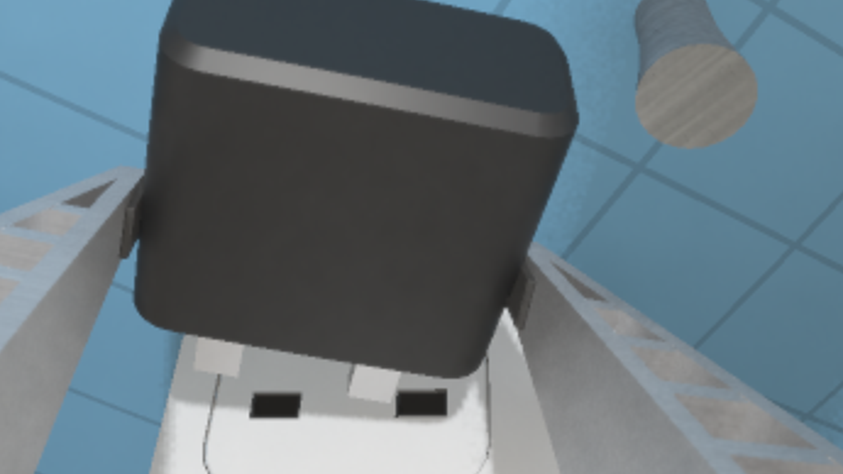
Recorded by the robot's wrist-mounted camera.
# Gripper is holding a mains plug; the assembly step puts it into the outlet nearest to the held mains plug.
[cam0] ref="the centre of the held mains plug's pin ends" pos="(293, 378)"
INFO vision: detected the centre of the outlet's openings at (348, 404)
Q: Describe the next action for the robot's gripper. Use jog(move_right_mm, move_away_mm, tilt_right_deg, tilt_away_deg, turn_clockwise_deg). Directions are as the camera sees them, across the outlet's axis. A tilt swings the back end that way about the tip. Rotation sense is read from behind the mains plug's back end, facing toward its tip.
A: jog(7.1, 0.9, -17, 4, 2)
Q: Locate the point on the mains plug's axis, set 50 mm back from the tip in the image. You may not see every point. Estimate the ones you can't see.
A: (362, 94)
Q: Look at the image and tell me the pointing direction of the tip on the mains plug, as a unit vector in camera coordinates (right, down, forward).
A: [-0.22, 0.77, 0.60]
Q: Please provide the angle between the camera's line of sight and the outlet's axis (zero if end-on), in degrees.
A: 41 degrees
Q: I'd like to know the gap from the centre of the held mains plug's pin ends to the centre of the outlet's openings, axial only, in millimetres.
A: 8.8 mm
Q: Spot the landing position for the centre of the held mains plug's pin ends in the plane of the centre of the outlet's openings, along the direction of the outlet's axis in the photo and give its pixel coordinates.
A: (302, 417)
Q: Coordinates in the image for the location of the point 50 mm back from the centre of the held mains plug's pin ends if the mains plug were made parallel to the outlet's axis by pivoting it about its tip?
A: (229, 84)
